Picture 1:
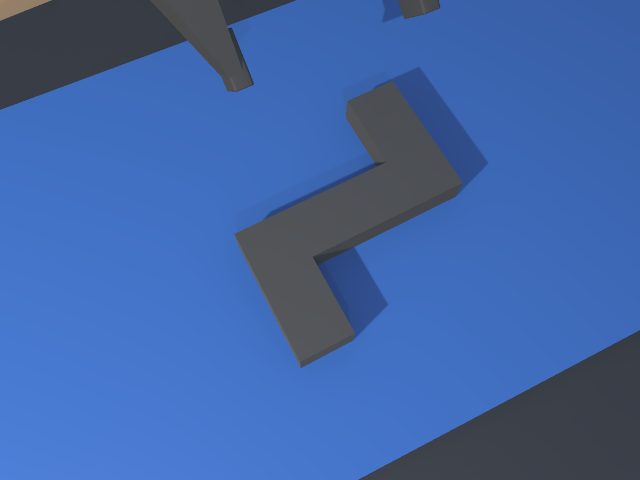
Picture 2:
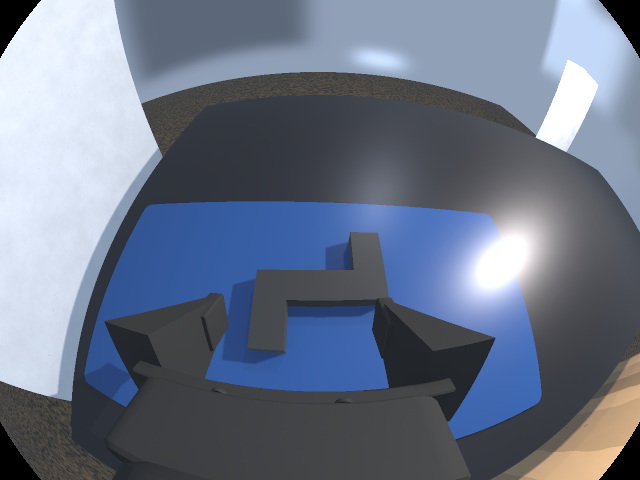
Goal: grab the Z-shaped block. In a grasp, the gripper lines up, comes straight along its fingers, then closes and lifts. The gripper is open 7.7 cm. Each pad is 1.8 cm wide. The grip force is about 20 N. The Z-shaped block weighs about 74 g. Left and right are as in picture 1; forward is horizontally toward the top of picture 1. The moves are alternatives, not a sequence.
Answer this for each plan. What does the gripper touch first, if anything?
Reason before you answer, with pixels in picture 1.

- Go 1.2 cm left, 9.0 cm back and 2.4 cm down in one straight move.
Path of the gripper's tip: (333, 49) to (304, 272)
Height above the table: 7.5 cm to 5.1 cm
Nothing is in the way.
Answer: Nothing

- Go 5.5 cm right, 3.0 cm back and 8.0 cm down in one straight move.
Path of the gripper's tip: (333, 49) to (434, 199)
Height above the table: 7.5 cm to -0.6 cm
After 6.9 cm, a finger hits the Z-shaped block at (332, 187).
Answer: The Z-shaped block

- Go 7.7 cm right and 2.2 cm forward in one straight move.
Path of the gripper's tip: (333, 49) to (511, 9)
Height above the table: 7.5 cm to 7.5 cm
Nothing is in the way.
Answer: Nothing

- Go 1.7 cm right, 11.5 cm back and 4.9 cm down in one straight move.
Path of the gripper's tip: (333, 49) to (373, 346)
Height above the table: 7.5 cm to 2.5 cm
Nothing is in the way.
Answer: Nothing
